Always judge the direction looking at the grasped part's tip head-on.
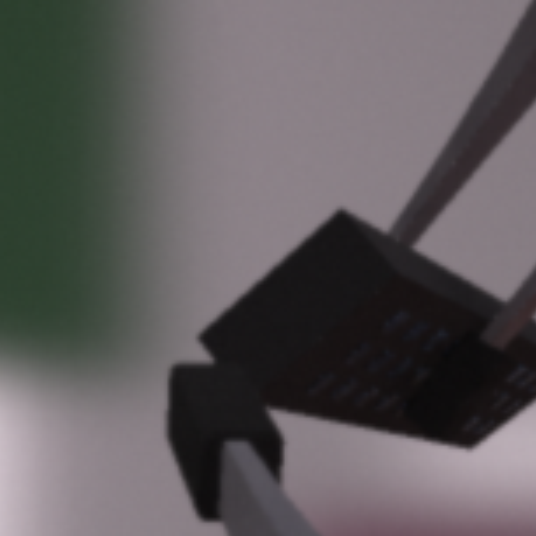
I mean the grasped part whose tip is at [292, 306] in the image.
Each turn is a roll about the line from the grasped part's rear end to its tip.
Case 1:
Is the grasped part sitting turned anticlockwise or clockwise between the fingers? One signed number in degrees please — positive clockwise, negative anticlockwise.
11.7
